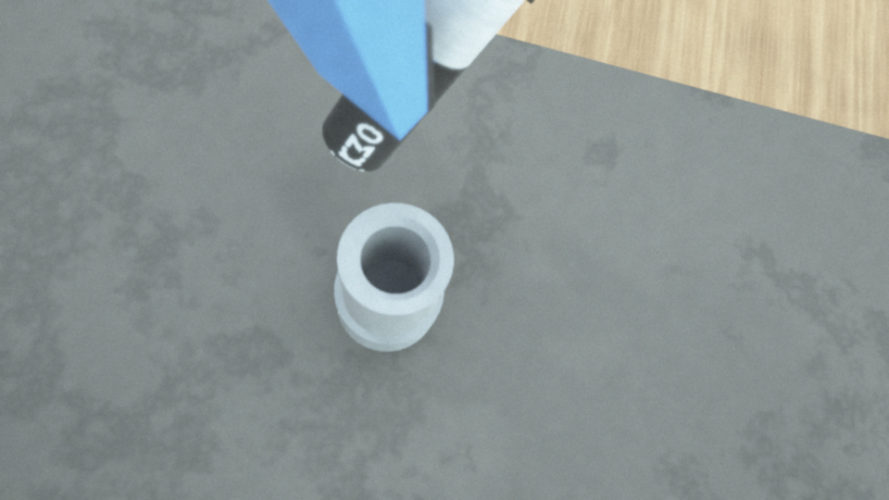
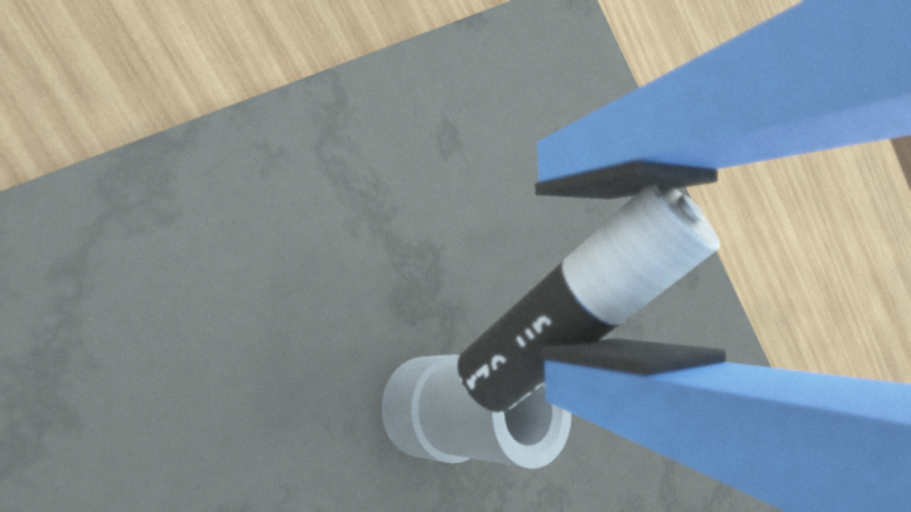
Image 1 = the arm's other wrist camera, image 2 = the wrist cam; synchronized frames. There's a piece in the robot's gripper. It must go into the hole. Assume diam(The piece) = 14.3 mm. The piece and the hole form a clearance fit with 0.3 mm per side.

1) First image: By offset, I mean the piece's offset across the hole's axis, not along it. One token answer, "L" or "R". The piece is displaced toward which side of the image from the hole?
L
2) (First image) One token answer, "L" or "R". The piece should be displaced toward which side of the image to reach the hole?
R
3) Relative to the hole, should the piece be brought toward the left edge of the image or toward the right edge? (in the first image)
It should be brought toward the right edge.
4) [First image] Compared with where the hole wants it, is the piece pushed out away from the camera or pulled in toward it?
Pushed out
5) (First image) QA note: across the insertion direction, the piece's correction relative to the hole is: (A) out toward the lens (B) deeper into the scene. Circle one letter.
A
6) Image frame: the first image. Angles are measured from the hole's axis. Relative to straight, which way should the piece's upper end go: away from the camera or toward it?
Its upper end should go toward the camera.
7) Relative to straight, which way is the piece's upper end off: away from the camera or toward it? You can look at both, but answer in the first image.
Its upper end is off away from the camera.
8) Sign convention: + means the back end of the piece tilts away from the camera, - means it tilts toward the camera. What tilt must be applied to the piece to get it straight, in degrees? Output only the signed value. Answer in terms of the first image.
-17
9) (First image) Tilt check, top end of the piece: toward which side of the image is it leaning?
Right
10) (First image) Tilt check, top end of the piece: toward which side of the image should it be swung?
Left
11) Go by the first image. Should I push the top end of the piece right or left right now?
Left
